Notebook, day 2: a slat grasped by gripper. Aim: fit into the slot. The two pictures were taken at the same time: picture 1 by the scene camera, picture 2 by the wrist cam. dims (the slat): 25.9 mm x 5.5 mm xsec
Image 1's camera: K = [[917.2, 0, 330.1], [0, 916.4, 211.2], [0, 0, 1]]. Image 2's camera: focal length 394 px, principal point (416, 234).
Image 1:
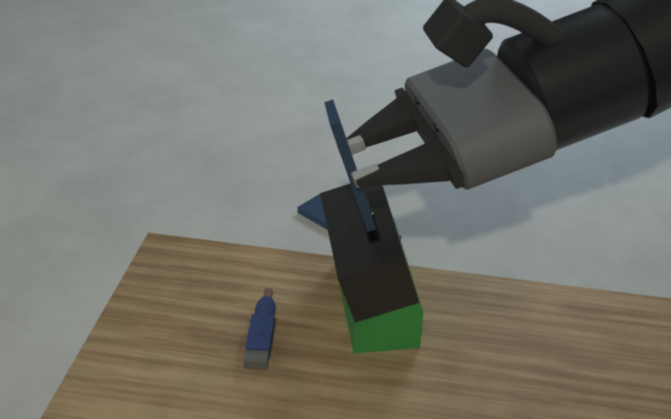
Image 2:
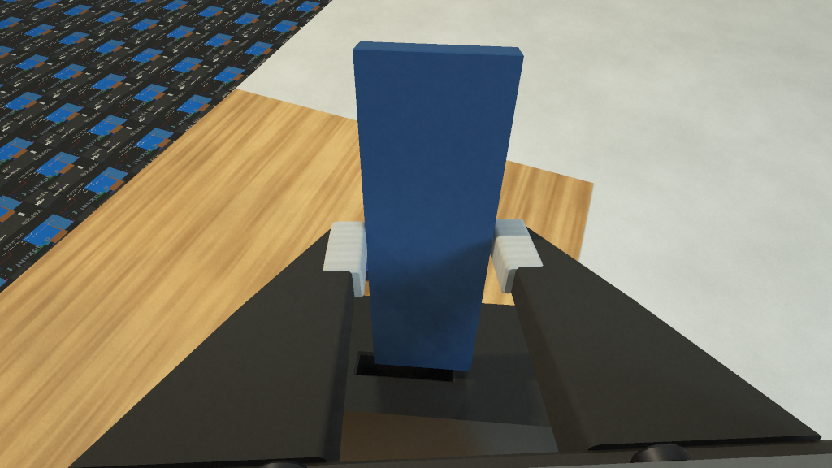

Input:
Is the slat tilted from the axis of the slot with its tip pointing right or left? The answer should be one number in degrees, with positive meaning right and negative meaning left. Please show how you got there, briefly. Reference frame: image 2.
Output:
Tip at (422, 359)
50 mm back along its center line: (430, 206)
If it were straight, that would be at (428, 206)
The difference has a component of 1.5 px right
At about 4.98 px/mm, that's 1.5 / 4.98 = 0.3 mm
Its back end leans asin(0.3 / 50) = 0° that way
Answer: 0
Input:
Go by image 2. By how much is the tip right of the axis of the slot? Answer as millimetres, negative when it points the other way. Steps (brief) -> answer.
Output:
Tip at (422, 359), slot at (405, 366)
Gap along the axis ≈ 4.0 mm
Pushed straight in, it lands at (422, 368)
Its miss has a component of 17.0 px right
Scale that way ≈ 3.53 px/mm
Offset = 17.0 / 3.53 = 4.8 mm
Answer: 4.8
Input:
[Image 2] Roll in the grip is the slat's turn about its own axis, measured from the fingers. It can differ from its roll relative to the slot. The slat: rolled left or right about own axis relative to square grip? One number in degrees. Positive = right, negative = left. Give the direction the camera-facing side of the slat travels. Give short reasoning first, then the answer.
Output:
Across its tip, its midline runs from (376, 355) to (469, 362)
Square in the fingers, that would run from (375, 360) to (469, 357)
So it's rolled about 7° left
Answer: -7
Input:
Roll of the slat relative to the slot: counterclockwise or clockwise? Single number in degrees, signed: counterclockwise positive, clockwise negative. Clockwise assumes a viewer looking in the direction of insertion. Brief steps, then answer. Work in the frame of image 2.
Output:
Across its tip, its midline runs from (376, 355) to (469, 362)
Matched to the slot, that would run from (376, 355) to (469, 362)
So it's rolled about 0°
Answer: 0
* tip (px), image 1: (368, 218)
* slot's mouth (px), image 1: (371, 227)
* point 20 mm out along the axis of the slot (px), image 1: (362, 203)
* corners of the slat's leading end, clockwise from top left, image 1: (360, 207), (369, 204), (376, 229), (367, 232)
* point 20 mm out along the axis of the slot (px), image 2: (405, 318)
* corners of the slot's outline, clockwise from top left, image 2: (360, 353), (452, 359), (452, 380), (355, 372)
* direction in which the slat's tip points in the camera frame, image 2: [-0.02, 0.80, 0.59]
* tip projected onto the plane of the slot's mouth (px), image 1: (370, 223)
